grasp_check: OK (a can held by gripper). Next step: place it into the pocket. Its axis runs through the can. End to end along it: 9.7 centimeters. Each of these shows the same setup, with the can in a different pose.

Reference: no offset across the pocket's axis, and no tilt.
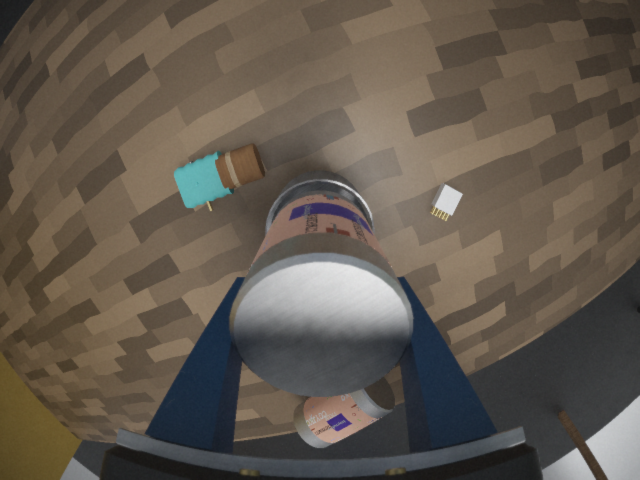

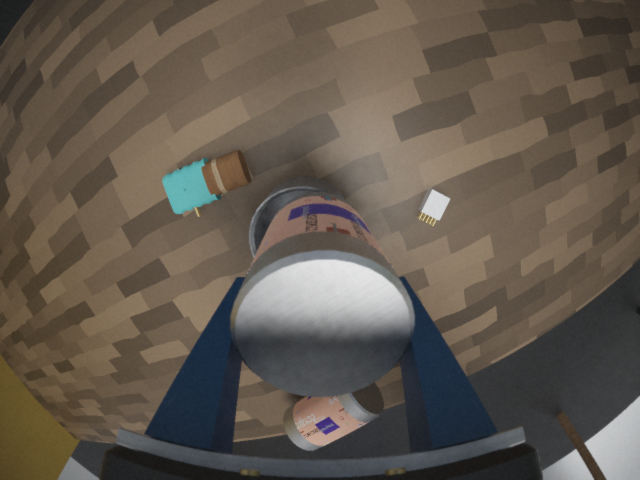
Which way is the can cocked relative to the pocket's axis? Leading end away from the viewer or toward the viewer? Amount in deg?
0.9° away
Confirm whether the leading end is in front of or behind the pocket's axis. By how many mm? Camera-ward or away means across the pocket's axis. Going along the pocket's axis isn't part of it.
4.2 mm in front
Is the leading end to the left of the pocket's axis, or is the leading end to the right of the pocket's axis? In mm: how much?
9.4 mm right

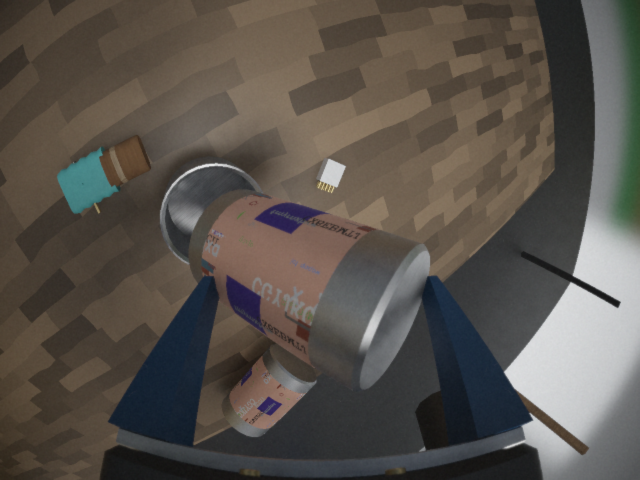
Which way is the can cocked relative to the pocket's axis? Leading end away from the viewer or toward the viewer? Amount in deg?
10.8° toward
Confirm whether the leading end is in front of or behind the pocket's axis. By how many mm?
6.7 mm behind
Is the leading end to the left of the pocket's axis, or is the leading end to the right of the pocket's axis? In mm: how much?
5.4 mm right

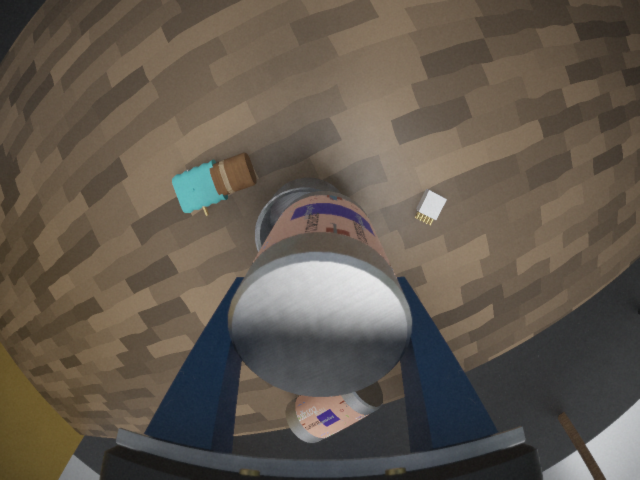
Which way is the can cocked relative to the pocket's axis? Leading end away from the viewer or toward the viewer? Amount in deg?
0.1° away
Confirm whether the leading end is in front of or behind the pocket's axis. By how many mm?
7.8 mm in front
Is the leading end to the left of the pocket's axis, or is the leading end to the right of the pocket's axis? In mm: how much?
12.2 mm right

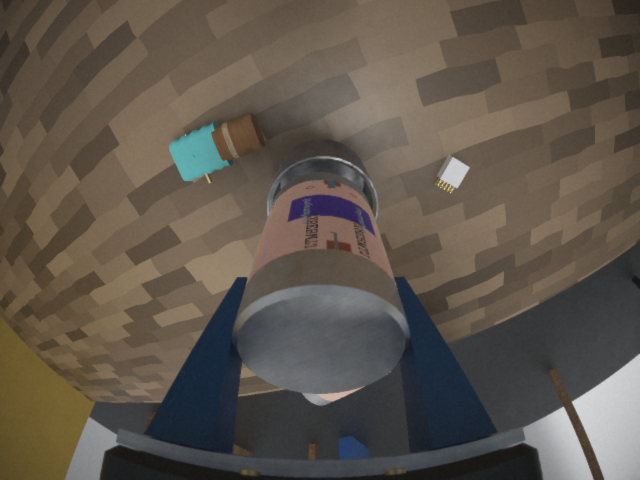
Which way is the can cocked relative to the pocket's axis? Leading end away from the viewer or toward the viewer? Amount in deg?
0.0°
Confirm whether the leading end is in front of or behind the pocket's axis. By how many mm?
0.6 mm behind
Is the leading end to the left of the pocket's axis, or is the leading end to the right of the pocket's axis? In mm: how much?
1.4 mm left

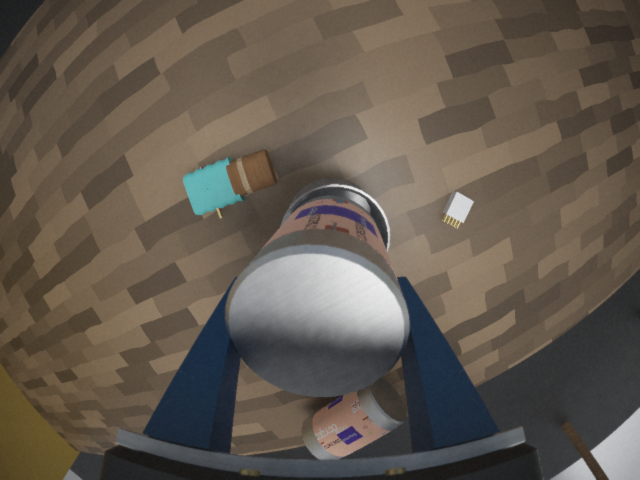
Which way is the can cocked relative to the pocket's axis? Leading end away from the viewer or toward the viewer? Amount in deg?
1.0° away
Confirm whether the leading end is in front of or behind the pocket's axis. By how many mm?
0.3 mm behind
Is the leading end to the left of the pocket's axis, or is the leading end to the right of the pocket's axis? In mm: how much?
2.8 mm left

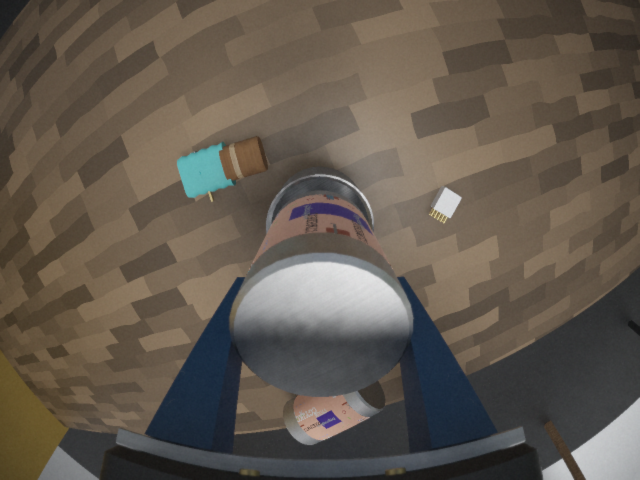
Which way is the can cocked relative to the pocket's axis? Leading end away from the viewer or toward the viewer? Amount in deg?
0.0°
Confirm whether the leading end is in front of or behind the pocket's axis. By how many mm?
2.7 mm behind
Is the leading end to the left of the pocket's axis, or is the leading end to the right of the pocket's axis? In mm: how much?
0.2 mm left

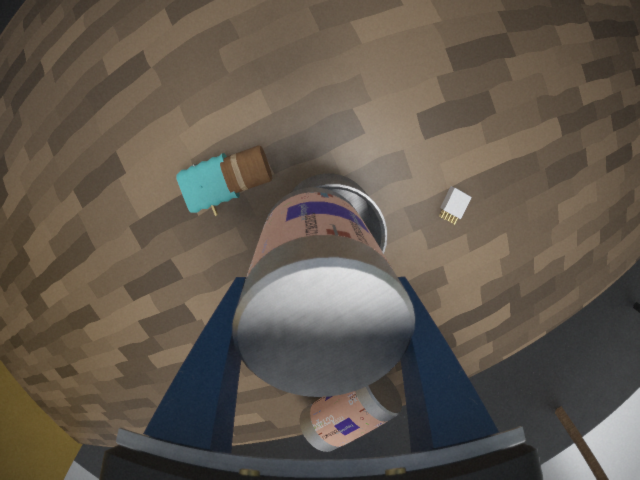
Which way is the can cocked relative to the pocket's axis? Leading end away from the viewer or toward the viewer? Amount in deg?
1.5° toward
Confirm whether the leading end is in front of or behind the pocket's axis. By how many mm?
5.1 mm in front
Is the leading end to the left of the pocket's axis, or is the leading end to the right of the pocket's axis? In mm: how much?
11.2 mm left
